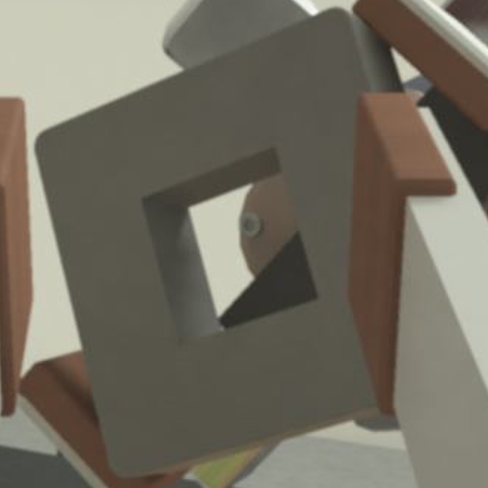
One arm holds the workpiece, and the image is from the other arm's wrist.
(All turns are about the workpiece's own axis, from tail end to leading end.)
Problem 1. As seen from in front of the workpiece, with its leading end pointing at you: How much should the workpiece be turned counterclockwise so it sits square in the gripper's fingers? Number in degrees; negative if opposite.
28
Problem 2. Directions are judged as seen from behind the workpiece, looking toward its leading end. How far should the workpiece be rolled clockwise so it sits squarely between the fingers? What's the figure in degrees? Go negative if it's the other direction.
28
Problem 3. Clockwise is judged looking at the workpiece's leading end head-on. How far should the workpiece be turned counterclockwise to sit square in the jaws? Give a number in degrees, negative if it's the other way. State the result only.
28
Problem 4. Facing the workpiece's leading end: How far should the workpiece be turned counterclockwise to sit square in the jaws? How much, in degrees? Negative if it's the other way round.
28
